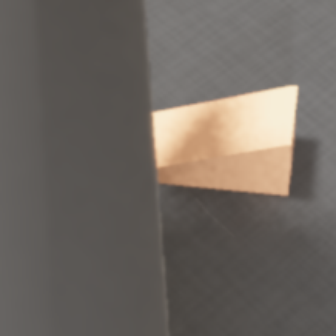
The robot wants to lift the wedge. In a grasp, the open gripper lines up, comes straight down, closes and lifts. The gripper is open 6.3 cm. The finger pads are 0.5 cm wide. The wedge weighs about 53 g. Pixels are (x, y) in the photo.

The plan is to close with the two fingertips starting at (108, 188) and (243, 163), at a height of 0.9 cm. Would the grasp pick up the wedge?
No.
